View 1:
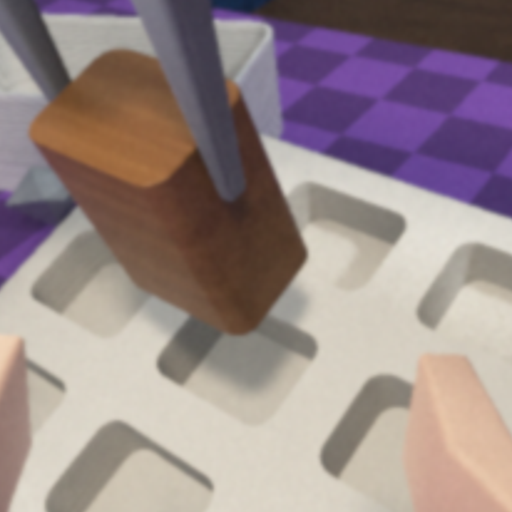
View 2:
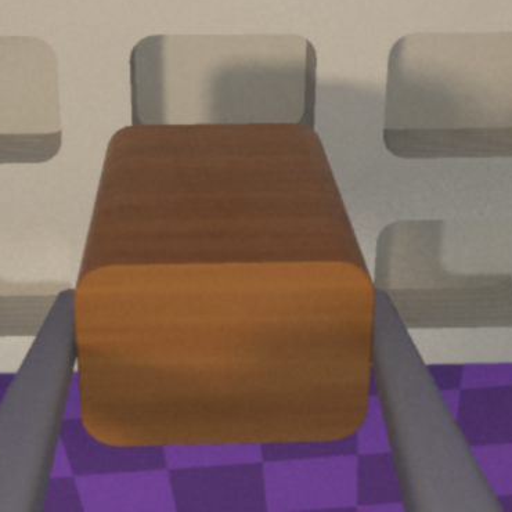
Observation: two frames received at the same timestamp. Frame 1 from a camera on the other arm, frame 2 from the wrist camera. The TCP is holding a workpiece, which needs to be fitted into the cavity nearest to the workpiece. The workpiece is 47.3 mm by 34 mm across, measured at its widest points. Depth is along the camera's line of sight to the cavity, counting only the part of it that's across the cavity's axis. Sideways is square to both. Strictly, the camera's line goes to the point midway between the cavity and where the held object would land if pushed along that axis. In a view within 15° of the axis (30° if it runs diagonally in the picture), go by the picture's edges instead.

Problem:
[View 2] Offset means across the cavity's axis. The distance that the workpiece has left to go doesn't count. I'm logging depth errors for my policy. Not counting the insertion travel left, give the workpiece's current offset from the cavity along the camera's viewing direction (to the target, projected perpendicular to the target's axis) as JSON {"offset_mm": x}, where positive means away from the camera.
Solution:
{"offset_mm": 9}
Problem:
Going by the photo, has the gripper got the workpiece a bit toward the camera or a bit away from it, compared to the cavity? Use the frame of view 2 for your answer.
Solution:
A bit away from the camera, 9 mm.
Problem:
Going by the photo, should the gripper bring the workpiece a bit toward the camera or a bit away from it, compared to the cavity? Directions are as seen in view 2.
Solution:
A bit toward the camera, 9 mm.
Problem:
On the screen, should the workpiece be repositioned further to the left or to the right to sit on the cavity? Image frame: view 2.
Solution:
It should be repositioned further to the right.
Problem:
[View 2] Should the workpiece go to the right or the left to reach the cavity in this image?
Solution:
The right
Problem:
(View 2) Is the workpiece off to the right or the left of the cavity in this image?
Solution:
The left
